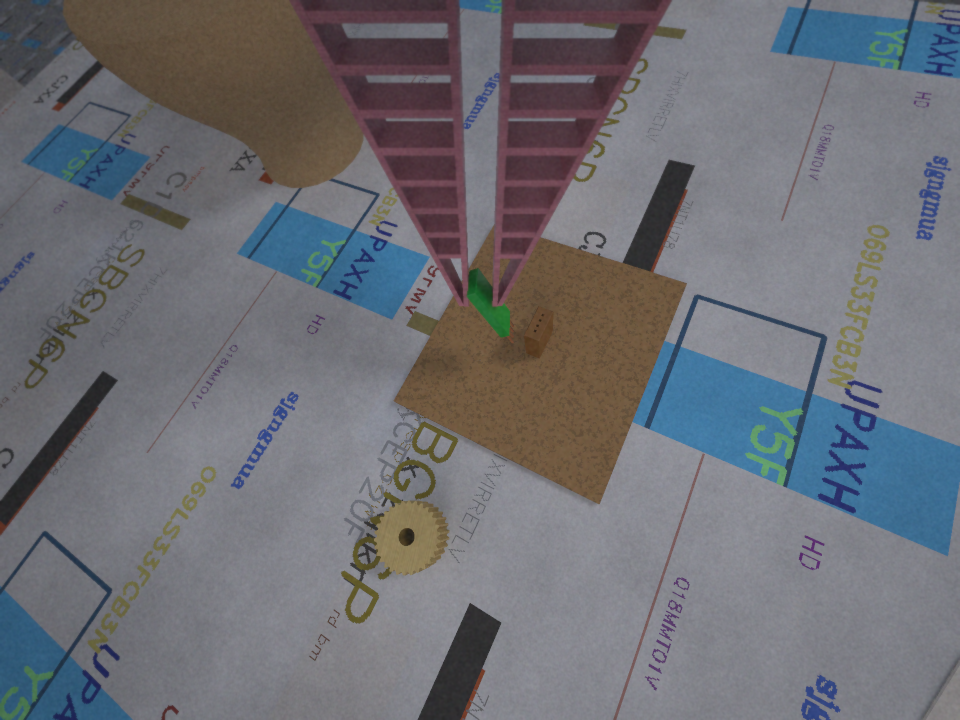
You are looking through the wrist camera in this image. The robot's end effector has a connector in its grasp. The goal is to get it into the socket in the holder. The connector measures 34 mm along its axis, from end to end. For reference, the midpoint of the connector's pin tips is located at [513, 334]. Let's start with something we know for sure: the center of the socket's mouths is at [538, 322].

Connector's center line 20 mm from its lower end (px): [490, 305]
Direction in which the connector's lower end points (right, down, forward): [0.46, 0.46, 0.75]
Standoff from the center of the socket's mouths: 4.1 mm
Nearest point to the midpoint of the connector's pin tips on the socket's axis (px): [538, 318]
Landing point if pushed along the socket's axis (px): [513, 338]

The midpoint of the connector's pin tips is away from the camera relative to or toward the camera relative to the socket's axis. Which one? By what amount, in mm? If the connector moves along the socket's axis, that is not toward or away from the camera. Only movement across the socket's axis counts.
5.5 mm toward

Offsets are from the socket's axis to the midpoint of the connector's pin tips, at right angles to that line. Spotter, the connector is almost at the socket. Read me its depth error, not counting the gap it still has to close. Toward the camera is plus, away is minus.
+5.5 mm

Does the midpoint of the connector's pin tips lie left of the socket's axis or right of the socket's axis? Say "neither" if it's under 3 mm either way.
Left

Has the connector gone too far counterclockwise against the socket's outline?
Yes

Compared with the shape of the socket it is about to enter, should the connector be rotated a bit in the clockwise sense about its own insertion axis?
Yes

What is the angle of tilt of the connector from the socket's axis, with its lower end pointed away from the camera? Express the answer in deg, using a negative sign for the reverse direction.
-12

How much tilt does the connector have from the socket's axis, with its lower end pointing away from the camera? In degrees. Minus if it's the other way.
-12
